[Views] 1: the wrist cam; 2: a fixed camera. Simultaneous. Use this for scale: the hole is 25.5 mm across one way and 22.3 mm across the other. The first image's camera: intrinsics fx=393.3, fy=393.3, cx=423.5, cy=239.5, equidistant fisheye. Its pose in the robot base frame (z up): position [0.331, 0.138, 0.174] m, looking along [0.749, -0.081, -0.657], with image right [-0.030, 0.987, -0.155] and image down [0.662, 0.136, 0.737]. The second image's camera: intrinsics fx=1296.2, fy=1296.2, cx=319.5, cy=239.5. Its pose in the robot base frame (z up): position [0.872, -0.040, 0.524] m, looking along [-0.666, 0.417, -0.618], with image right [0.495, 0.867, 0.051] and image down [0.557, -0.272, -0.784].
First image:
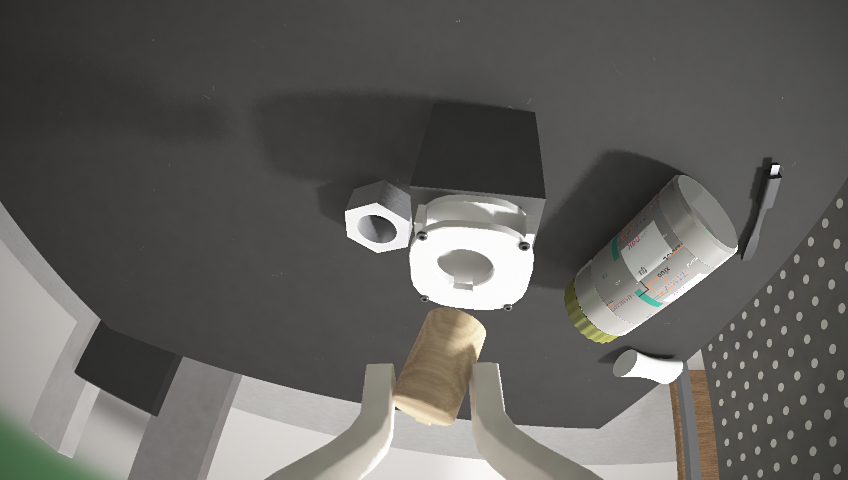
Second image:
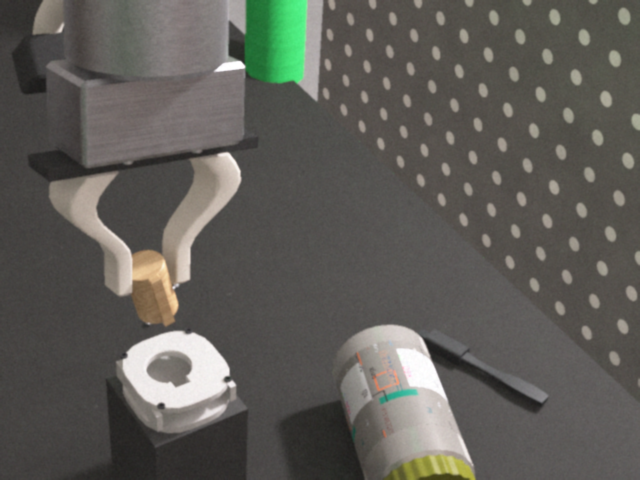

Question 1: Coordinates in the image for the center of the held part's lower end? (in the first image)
[456, 325]
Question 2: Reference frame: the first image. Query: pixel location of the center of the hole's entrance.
[464, 269]
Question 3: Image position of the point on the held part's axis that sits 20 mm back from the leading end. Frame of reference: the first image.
[434, 380]
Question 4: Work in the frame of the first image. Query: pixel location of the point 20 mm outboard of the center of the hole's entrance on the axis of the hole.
[458, 313]
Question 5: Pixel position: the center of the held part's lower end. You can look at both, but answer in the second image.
[157, 308]
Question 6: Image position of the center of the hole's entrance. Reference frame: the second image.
[168, 366]
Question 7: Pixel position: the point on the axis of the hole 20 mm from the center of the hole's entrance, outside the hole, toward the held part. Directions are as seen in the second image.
[167, 335]
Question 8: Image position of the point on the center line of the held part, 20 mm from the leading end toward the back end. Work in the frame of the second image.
[148, 280]
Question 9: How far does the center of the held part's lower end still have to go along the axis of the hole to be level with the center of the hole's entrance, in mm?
30.1 mm
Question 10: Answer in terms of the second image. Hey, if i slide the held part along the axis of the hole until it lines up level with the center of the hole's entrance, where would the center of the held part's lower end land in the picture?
[159, 354]
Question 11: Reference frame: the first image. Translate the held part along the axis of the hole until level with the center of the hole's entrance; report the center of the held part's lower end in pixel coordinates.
[465, 253]
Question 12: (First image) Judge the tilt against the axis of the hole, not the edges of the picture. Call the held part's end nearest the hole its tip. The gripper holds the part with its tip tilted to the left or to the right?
The tip is tilted to the right.
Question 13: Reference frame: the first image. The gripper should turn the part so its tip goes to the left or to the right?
So the tip goes to the left.
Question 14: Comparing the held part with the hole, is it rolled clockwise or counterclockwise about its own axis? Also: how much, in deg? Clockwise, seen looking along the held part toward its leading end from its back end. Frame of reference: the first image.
0°
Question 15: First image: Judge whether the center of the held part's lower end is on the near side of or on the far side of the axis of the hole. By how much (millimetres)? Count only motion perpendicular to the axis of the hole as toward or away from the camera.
9.5 mm to the near side
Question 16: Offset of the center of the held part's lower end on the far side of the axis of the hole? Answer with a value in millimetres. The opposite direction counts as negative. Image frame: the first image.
-9.5
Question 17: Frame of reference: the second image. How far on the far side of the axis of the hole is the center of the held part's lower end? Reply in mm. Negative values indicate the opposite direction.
8.5
